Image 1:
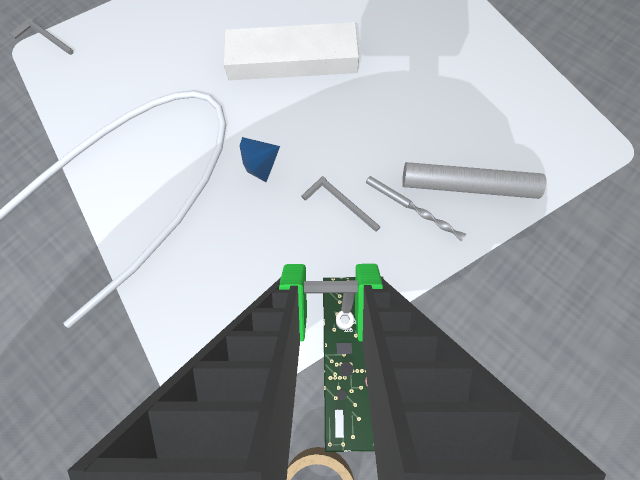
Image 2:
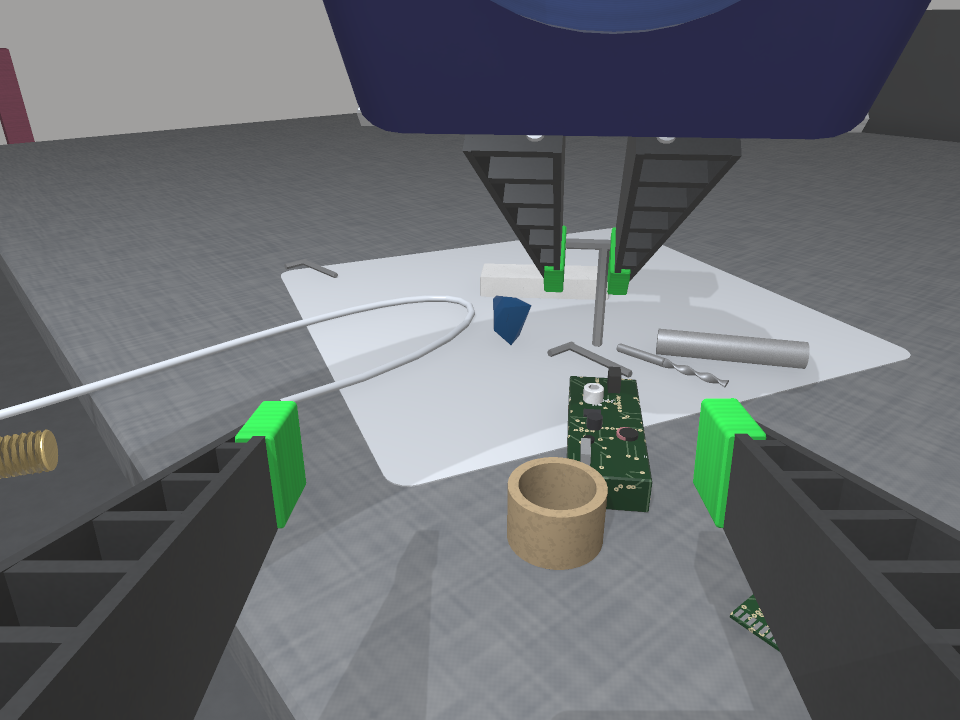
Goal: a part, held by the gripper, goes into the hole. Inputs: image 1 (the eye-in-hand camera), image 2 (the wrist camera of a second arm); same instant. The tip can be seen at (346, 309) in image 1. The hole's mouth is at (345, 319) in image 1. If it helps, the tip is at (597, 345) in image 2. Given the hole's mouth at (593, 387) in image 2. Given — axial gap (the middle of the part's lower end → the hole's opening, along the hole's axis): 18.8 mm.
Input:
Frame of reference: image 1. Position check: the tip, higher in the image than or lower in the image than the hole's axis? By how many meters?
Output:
Higher, 0.0012 m
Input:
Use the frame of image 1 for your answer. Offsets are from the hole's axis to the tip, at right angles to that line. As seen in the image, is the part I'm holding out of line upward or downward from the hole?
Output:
upward
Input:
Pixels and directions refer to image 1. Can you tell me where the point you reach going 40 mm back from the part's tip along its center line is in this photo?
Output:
(350, 288)
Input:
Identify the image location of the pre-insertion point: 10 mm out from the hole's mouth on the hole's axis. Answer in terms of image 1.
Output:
(345, 315)
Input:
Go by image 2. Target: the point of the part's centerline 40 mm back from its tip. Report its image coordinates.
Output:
(604, 250)
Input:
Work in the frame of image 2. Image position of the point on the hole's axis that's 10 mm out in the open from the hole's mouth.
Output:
(595, 365)
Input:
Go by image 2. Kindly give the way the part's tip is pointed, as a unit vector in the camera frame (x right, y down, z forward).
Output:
[0.01, 0.90, 0.44]
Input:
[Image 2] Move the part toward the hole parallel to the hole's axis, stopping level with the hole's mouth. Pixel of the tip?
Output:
(593, 385)
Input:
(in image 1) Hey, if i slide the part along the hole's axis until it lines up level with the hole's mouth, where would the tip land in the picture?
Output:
(344, 316)
